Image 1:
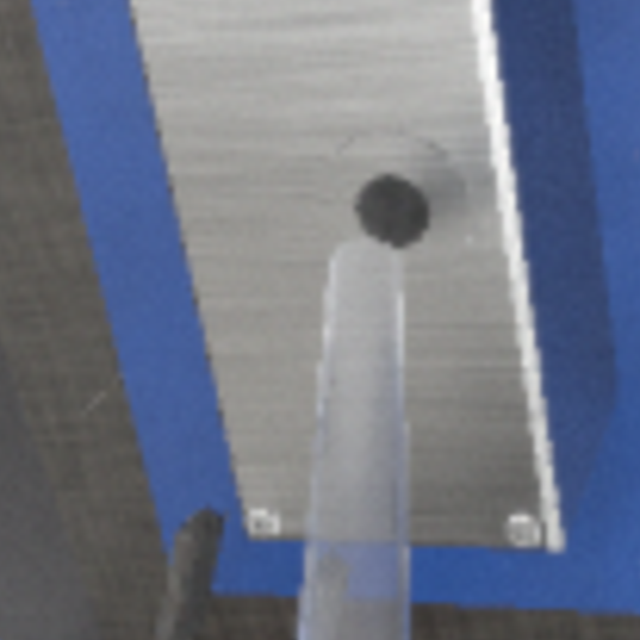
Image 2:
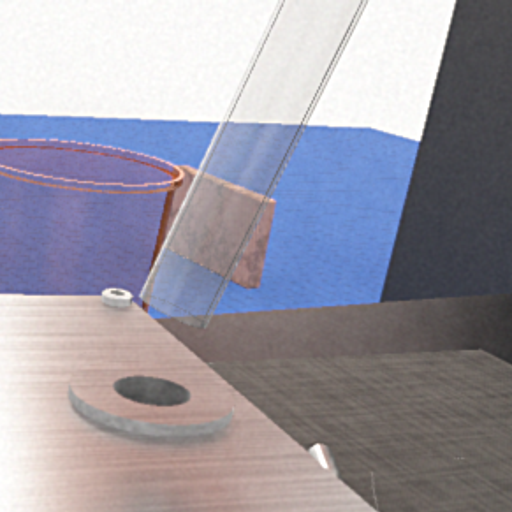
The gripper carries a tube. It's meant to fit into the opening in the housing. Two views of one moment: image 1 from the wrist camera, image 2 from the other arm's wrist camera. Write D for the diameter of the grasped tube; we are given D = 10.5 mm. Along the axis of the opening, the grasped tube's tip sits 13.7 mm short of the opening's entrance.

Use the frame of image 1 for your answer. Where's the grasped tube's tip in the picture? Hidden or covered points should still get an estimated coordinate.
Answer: (365, 270)
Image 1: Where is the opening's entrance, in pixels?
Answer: (392, 211)
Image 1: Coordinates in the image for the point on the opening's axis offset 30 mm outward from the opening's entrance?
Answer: (325, 295)
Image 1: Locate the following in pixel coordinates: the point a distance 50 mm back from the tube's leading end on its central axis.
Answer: (360, 449)
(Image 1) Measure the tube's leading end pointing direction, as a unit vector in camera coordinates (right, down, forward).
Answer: [-0.03, -0.38, 0.93]
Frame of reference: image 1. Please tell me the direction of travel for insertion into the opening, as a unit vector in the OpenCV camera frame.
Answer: [0.28, -0.38, 0.88]
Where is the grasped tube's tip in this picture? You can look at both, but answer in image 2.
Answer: (173, 311)
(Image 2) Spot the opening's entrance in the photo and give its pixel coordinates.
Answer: (152, 390)
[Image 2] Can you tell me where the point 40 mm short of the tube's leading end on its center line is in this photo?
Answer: (308, 30)
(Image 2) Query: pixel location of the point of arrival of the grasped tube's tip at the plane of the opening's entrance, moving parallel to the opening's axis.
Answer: (159, 399)
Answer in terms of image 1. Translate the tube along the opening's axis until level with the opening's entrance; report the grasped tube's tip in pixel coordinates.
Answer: (394, 233)
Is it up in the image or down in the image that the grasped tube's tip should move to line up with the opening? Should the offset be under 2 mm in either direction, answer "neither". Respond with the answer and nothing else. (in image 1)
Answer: up
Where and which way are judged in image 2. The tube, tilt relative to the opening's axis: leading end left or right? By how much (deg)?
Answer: left, 17°
